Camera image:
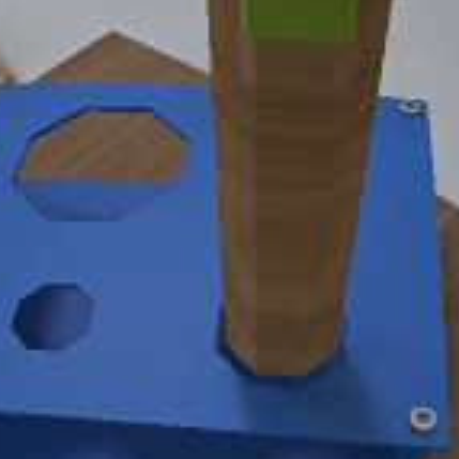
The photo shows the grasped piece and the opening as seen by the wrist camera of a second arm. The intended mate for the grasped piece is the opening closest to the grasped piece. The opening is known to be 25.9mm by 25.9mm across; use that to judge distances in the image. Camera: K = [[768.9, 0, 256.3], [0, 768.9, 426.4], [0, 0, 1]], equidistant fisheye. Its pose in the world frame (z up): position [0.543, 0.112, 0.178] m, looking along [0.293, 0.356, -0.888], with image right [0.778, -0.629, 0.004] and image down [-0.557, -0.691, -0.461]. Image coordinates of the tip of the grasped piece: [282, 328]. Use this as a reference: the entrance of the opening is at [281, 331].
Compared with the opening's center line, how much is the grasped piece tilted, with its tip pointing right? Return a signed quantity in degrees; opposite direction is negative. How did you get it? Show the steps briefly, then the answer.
Tip at [282, 328]
50 mm back along its center line: [292, 152]
If it were straight, that would be at [292, 146]
The difference has a component of 0.0 px right
At about 6.48 px/mm, that's 0.0 / 6.48 = 0.0 mm
Its top leans asin(0.0 / 50) = 0° that way
Answer: 0
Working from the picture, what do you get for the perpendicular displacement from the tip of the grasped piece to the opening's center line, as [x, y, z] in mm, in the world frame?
[1.1, 1.5, 0.0]
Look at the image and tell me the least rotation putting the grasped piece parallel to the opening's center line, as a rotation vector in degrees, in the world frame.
[-1, 1, 0]
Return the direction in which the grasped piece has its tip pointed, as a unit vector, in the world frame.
[0.02, 0.02, -1.00]
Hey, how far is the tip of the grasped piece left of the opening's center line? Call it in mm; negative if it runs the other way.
-0.2
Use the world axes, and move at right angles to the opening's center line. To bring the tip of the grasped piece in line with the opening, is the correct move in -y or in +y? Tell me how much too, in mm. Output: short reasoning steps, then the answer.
Move right ≈ -0.2 mm, along [0.74, -0.68, 0.00]
Move away from the camera ≈ 1.9 mm, along [0.68, 0.74, 0.00]
y: -0.2 × -0.68 + 1.9 × 0.74 = 1.5 mm
Answer: +y, 1.5 mm
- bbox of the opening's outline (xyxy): [219, 282, 342, 385]
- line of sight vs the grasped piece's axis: 33 degrees
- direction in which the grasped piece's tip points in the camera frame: [0.00, 0.44, 0.90]
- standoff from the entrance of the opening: 4.1 mm
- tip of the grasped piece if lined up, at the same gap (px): [282, 320]
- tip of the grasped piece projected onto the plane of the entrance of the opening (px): [281, 339]
